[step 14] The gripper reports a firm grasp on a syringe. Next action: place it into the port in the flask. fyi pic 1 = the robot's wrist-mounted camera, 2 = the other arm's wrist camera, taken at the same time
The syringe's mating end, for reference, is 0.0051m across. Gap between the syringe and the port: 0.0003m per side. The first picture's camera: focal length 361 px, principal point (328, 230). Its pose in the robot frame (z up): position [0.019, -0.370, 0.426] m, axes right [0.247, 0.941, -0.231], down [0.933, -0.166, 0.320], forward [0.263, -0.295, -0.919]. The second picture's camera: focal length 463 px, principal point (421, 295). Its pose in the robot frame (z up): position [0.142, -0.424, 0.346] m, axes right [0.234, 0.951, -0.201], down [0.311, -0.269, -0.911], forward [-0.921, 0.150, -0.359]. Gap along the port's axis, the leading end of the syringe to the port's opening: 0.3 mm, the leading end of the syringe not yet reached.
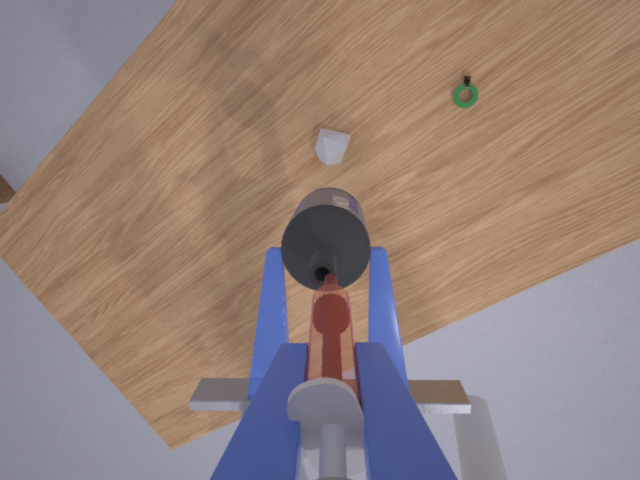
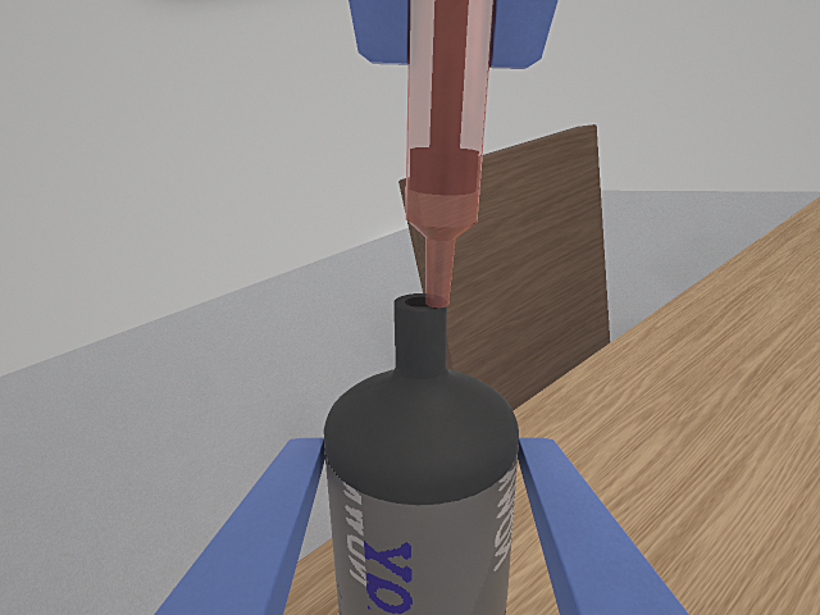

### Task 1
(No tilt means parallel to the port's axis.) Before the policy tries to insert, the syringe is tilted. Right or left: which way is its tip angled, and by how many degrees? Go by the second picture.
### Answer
Left, 2 degrees
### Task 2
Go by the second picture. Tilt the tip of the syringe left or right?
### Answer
Right
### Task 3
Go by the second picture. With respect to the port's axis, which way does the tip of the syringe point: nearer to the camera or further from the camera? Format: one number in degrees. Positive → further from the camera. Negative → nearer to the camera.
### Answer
3
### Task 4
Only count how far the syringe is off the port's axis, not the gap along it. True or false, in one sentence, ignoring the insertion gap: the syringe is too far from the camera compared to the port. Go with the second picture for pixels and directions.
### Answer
False, it is not too far from the camera.
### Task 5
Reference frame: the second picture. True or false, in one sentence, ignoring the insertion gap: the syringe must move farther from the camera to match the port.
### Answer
True, it must move farther from the camera.
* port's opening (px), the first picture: (322, 273)
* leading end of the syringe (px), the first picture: (330, 278)
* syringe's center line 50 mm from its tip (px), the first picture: (331, 383)
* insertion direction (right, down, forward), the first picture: [0.04, -0.28, 0.96]
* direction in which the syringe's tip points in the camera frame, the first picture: [0.00, -0.34, 0.94]
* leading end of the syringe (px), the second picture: (437, 303)
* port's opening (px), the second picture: (420, 301)
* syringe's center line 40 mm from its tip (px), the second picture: (449, 46)
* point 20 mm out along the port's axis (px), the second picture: (419, 187)
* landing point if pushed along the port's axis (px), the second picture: (437, 304)
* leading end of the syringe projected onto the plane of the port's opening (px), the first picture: (330, 278)
